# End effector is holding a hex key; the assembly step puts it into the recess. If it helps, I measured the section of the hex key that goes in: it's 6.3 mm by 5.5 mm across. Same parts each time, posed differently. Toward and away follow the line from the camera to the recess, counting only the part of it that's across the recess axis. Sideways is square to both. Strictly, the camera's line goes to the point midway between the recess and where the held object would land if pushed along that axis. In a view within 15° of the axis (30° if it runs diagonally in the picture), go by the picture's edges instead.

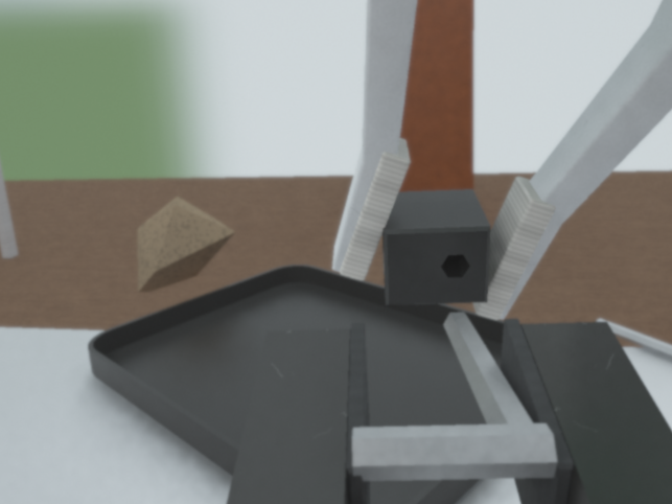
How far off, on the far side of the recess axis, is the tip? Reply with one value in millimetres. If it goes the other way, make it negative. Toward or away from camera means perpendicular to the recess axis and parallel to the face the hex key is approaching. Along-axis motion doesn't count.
10
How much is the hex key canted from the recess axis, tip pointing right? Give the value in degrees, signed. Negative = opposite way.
-4
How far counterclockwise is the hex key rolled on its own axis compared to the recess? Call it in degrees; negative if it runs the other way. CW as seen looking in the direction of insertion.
0

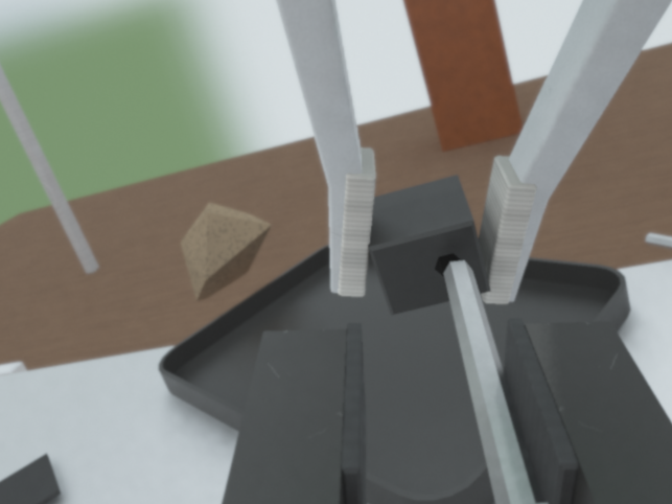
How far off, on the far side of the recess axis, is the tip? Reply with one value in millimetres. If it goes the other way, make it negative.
-1
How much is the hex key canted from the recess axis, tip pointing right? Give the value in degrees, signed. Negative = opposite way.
0
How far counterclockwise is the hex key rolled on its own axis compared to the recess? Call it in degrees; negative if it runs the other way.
-9

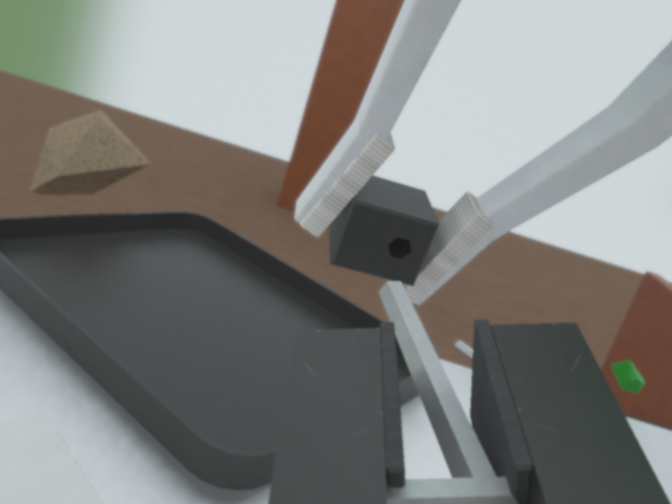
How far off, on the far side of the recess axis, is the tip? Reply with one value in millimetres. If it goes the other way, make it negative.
-4
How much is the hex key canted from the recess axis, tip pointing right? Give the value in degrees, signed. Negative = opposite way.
-6
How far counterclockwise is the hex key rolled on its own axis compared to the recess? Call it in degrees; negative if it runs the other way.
12

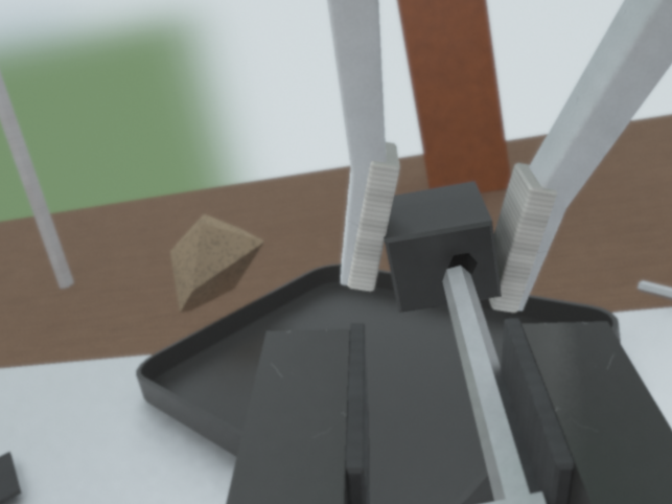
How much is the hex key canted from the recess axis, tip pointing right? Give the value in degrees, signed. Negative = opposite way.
0
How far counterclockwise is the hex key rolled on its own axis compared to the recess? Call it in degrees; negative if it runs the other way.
6

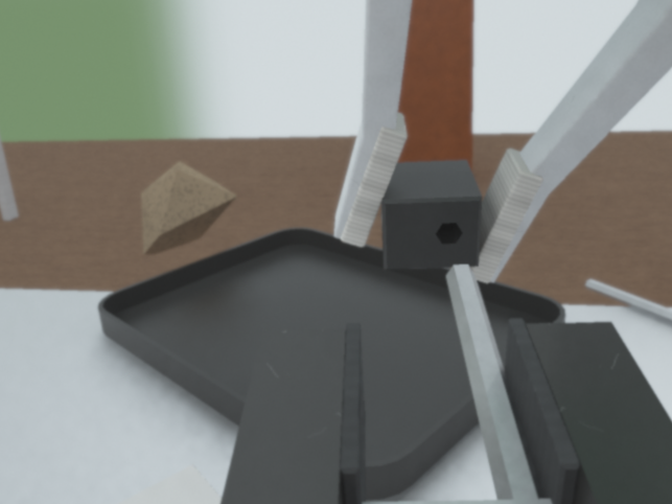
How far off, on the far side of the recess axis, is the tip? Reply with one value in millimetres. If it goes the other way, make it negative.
0
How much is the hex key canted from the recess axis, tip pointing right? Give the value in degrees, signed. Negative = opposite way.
0
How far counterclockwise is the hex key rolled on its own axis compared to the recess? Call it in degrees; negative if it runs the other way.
0

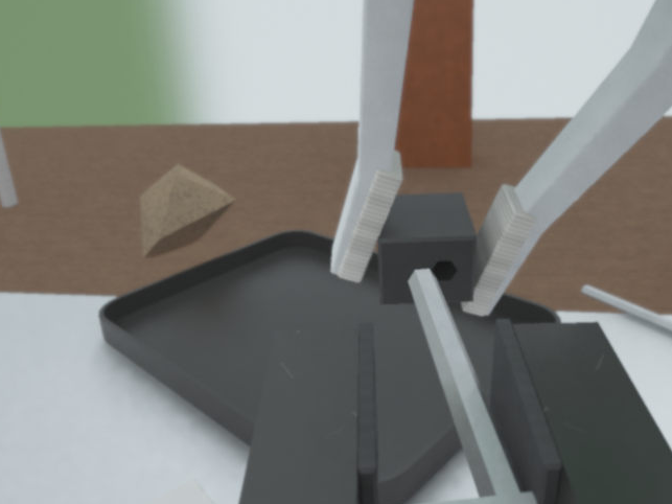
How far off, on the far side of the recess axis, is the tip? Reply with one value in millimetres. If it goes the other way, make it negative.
-10
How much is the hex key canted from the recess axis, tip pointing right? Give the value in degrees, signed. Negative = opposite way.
-6
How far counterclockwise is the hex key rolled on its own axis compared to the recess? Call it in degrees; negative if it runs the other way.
0

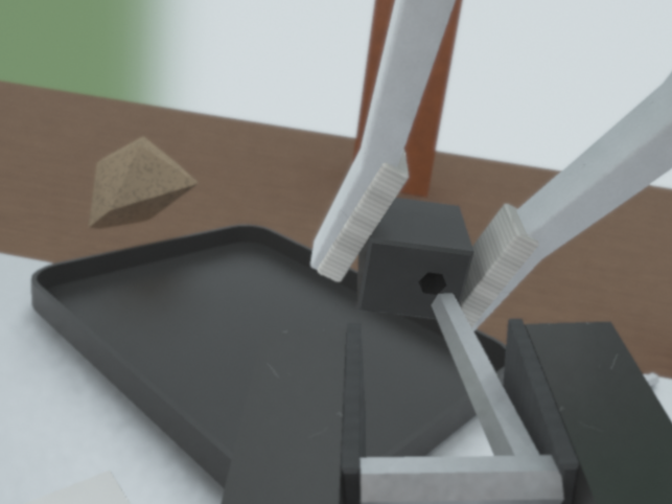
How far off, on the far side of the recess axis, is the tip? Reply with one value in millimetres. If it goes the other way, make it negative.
1
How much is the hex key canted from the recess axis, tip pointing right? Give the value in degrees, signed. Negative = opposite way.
-5
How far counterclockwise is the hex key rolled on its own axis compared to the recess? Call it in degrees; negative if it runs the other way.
8

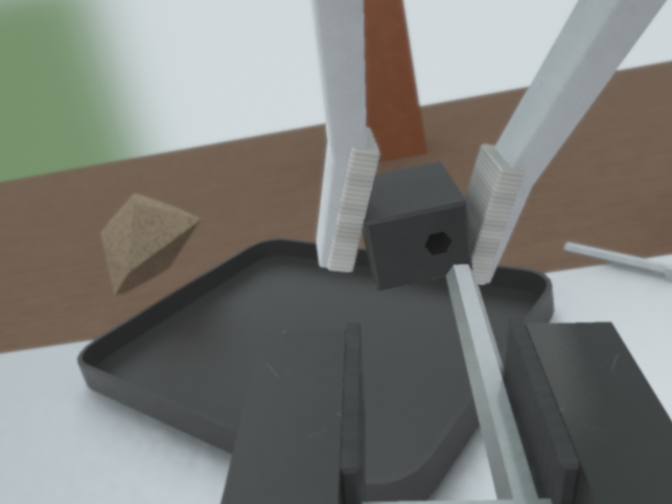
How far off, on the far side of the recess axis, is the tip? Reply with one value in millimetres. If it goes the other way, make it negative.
1
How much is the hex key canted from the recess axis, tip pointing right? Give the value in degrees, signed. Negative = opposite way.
6
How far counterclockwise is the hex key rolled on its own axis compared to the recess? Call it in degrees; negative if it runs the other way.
-7
